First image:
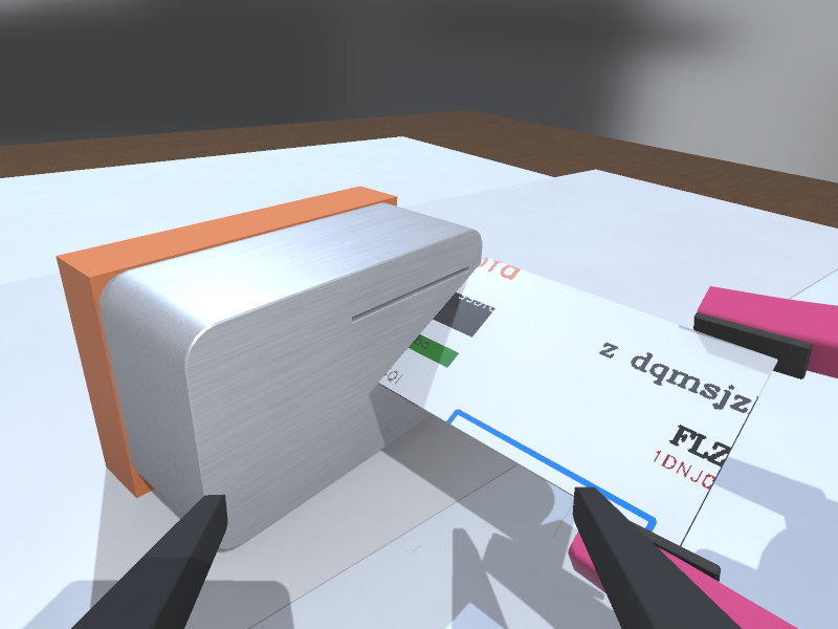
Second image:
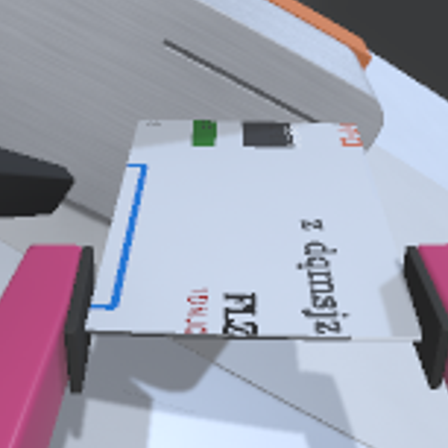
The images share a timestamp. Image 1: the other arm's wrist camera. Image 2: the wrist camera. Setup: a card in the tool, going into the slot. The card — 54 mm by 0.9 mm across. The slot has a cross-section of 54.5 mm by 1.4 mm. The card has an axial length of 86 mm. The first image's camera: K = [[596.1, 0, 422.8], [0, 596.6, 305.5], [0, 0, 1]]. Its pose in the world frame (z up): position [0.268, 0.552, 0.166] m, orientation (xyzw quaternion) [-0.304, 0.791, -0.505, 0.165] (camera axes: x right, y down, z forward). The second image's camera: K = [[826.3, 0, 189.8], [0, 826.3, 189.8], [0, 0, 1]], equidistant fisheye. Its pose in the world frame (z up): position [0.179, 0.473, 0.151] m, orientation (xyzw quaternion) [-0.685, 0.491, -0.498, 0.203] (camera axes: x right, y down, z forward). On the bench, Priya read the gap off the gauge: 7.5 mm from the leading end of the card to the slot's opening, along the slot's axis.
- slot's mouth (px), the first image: (417, 291)
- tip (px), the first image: (435, 316)
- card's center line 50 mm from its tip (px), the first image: (583, 383)
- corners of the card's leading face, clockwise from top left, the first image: (483, 259), (483, 261), (382, 380), (380, 378)
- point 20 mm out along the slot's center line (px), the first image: (470, 312)
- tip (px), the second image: (247, 122)
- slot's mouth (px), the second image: (258, 92)
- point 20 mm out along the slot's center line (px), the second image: (263, 124)
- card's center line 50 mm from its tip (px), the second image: (251, 223)
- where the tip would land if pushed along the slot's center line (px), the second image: (246, 111)
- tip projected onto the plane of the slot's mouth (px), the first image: (416, 309)
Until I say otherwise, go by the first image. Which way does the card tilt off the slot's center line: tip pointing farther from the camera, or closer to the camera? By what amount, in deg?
farther, 1°
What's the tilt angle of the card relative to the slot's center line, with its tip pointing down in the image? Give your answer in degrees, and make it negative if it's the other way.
-1
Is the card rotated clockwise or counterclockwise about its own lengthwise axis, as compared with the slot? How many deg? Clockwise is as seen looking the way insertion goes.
counterclockwise, 29°
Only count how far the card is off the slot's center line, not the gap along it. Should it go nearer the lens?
Yes
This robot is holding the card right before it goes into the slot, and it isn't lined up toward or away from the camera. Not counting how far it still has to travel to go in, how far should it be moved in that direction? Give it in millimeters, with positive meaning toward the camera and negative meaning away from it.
+3.0 mm
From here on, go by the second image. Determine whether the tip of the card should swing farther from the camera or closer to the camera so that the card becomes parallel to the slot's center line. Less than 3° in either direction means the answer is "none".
none
